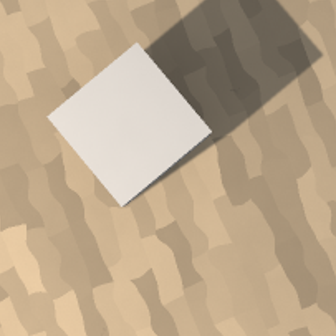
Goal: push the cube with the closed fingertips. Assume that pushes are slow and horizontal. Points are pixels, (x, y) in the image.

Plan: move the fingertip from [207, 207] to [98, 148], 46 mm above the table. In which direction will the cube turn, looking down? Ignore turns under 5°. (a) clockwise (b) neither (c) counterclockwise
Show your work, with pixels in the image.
In the image, it goes mostly left.
The center of mass is at [131, 127].
The push's line passes below the center of mass.
Pushing left, below the center of mass, turns it clockwise.
Answer: a
